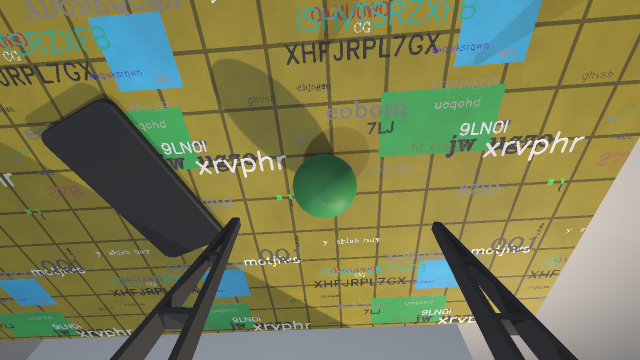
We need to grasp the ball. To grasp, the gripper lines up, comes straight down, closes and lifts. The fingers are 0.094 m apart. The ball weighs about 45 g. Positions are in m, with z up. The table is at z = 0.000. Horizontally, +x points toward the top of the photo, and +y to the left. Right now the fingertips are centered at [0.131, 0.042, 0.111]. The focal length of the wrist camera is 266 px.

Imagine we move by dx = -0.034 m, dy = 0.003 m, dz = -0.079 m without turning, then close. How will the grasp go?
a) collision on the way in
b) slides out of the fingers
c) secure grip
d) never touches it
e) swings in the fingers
c

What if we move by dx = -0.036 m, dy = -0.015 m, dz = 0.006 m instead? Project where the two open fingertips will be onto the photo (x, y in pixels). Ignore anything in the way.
[275, 280] and [449, 284]

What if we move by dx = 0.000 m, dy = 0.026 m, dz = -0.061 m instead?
[225, 163] and [363, 167]
